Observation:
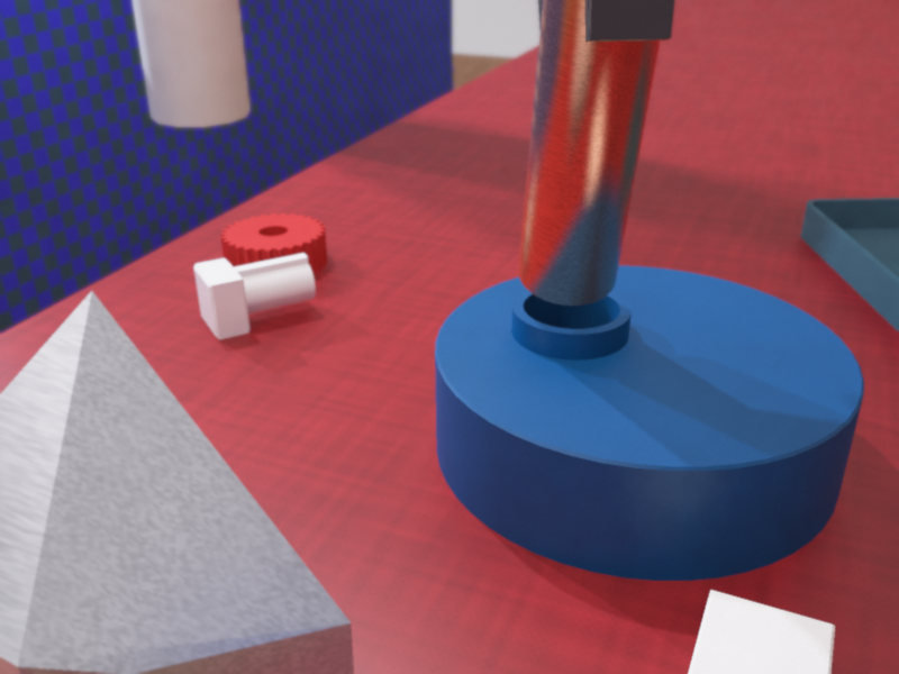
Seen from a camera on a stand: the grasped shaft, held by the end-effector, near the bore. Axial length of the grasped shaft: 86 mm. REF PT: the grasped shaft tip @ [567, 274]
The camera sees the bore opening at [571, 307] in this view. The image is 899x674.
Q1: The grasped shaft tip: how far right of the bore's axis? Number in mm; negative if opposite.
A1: -1.8
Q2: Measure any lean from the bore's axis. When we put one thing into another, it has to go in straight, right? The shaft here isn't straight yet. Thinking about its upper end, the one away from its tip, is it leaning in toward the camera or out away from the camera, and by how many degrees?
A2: In toward the camera, 14 degrees.
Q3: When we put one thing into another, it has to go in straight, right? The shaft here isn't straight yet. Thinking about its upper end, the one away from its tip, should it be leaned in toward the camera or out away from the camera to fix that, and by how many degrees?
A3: Out away from the camera, 14 degrees.
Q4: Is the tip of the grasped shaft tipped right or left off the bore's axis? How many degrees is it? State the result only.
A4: left, 3°
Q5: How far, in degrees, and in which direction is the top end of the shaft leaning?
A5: 3° to the right
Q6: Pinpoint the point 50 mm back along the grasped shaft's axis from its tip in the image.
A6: [588, 113]
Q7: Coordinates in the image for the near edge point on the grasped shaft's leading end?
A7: [564, 304]
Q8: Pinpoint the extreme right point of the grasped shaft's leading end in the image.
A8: [615, 278]
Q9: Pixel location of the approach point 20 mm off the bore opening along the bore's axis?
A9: [575, 242]
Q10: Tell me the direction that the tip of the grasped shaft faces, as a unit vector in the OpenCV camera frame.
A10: [-0.02, 0.74, 0.67]
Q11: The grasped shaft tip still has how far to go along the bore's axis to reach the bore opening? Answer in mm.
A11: 10.6 mm
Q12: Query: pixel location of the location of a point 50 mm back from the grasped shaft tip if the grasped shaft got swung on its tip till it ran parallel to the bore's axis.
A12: [577, 95]
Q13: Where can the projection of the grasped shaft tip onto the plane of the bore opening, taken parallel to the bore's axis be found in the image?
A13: [565, 307]
